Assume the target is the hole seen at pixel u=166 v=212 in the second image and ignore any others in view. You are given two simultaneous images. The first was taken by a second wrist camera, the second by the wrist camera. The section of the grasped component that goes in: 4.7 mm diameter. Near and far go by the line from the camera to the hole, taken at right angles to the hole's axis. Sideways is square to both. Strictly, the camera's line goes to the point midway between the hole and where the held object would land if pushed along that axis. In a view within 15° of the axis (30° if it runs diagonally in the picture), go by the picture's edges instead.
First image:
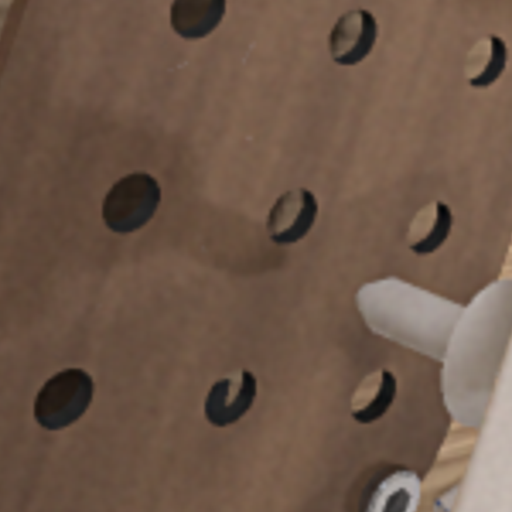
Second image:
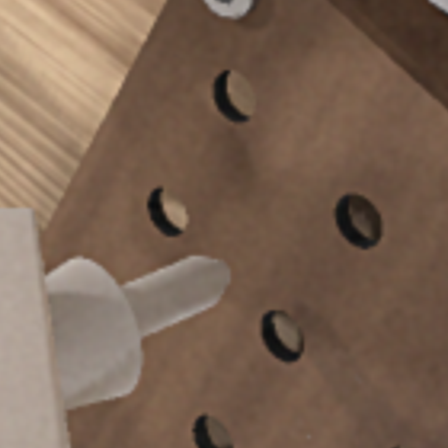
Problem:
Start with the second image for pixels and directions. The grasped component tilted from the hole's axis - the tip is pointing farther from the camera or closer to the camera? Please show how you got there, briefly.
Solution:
Tip at (223, 271)
10 mm back along its center line: (140, 307)
If it were straight, that would be at (153, 310)
The difference has a component of 11.2 px farther from the camera
At about 7.71 px/mm, that's 11.2 / 7.71 = 1.5 mm
Its tail end leans asin(1.5 / 10) = 9° that way, so its tip points closer to the camera
So: Closer
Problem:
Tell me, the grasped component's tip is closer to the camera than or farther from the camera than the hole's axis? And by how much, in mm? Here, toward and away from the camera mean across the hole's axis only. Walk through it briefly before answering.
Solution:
The second image: tip at (223, 271), hole at (166, 212)
The first image: tip at (364, 296), hole at (430, 228)
Let g be the gap along the axis, d the offset away from the second image's camera, and s the offset downward in the second image
s ≈ 7.2 mm
In the second image it looks -2.3 mm out along the axis: 0.71 g + 0.7 d - 0.02 s = -2.3
In the first image it looks 7.7 mm across the axis (down is positive): -1.0 d - 0.07 s = 7.7
Solving: g = 5.1 mm, d = -8.2 mm
So: 8.2 mm closer
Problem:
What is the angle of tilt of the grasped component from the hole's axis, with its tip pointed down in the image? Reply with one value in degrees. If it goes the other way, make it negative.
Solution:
4
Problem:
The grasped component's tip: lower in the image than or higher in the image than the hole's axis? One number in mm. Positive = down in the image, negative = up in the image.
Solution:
7.2
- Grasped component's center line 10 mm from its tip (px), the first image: (448, 332)
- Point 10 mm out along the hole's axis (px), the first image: (498, 270)
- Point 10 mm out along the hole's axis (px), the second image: (99, 245)
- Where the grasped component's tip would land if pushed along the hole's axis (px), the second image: (256, 253)
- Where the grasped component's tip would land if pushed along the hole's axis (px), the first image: (331, 273)
